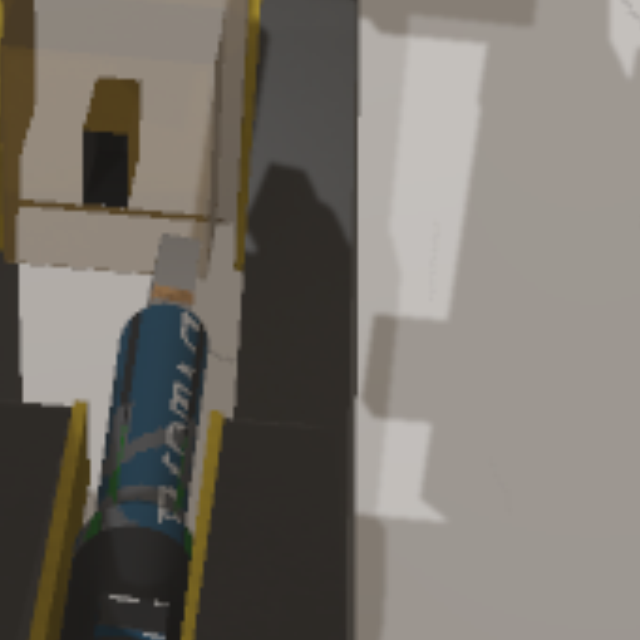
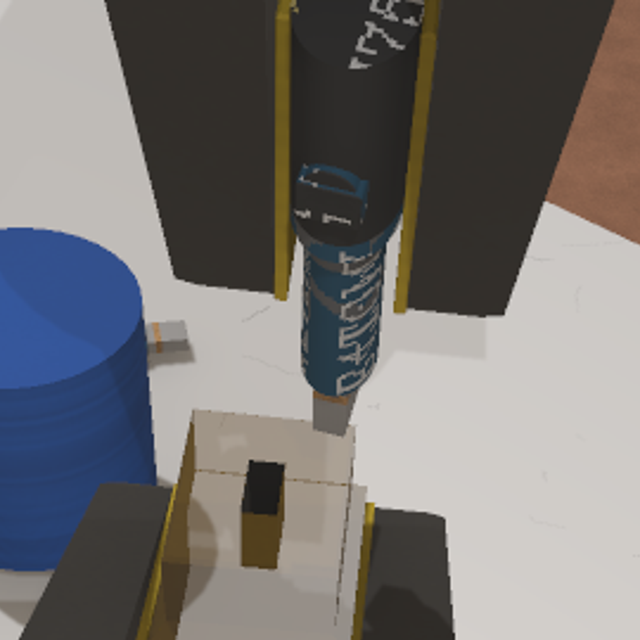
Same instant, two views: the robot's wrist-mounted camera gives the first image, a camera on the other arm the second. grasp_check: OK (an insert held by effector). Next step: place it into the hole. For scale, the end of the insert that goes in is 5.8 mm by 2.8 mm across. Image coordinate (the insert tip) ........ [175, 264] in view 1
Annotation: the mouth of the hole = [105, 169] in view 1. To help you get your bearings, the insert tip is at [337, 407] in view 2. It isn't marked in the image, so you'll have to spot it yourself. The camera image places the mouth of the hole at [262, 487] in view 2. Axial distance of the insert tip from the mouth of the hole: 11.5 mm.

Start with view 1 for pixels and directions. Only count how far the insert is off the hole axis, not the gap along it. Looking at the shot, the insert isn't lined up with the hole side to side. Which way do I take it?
Left

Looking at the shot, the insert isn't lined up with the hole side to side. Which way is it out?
Right

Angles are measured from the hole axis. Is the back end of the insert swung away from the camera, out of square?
Yes

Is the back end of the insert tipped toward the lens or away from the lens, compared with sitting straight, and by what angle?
Away from the lens, 11.0°

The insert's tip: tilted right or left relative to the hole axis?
left

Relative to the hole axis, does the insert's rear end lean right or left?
right

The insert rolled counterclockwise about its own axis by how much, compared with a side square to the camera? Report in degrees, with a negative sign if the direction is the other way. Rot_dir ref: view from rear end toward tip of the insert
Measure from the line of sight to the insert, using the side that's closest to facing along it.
-3.5

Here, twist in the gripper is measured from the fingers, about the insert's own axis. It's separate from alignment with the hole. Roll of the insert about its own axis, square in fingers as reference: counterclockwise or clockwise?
clockwise

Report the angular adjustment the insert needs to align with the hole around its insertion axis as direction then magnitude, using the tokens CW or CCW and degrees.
CCW 8.8

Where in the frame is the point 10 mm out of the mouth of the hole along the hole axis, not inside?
[87, 243]

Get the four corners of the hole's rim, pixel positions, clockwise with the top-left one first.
[82, 130], [128, 134], [127, 208], [83, 204]

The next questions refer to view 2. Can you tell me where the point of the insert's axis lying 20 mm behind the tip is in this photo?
[344, 259]

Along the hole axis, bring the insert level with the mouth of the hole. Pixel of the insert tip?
[332, 494]

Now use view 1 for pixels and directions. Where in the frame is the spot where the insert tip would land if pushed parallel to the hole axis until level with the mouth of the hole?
[191, 177]

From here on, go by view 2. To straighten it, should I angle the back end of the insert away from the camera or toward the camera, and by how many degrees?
Away from the camera, 11.2 degrees

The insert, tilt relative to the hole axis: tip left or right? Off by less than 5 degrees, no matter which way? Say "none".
none

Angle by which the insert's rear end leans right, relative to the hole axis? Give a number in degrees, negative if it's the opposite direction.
-0.5

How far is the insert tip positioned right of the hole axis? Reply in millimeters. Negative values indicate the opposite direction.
6

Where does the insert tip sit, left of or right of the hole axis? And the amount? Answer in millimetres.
6 mm right
